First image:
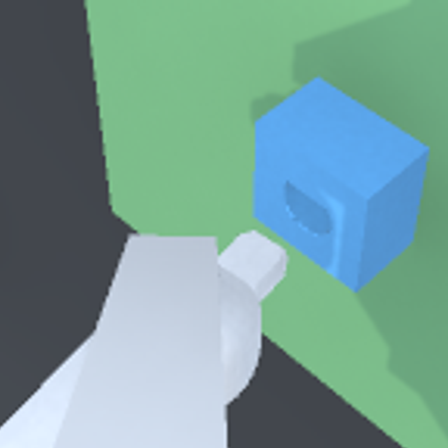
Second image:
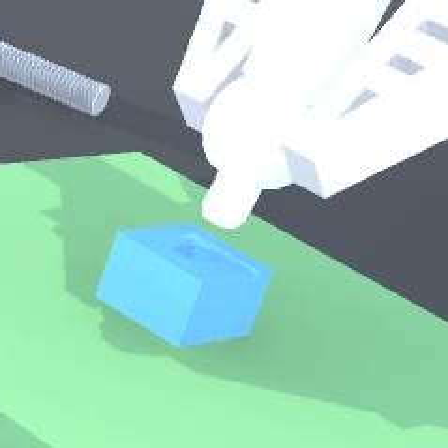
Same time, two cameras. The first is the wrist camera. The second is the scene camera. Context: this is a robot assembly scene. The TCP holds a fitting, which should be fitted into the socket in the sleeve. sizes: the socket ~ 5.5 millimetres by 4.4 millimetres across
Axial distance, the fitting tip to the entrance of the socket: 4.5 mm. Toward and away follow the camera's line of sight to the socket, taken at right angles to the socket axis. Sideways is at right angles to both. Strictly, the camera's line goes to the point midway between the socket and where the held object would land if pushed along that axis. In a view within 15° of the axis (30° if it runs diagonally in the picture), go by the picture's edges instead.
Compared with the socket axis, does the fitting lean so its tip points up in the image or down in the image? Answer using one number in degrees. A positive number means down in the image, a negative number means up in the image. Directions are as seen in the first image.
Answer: -7
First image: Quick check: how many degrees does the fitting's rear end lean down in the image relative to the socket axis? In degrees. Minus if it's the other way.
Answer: 7
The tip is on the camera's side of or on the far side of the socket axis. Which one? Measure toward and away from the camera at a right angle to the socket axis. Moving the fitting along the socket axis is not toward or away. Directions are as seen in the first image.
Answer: far side
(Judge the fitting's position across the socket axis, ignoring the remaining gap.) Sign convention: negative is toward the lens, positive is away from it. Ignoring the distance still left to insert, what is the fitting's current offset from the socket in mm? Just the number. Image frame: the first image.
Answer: 1.4
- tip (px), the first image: (269, 247)
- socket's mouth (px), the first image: (306, 208)
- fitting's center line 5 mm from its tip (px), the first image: (232, 286)
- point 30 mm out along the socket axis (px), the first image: (32, 431)
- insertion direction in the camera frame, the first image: [0.69, -0.51, 0.51]
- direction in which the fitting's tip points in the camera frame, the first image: [0.62, -0.62, 0.49]
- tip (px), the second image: (218, 219)
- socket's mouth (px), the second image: (195, 250)
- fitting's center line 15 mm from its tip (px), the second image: (284, 95)
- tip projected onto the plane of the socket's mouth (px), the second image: (204, 256)
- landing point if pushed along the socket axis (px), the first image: (304, 218)
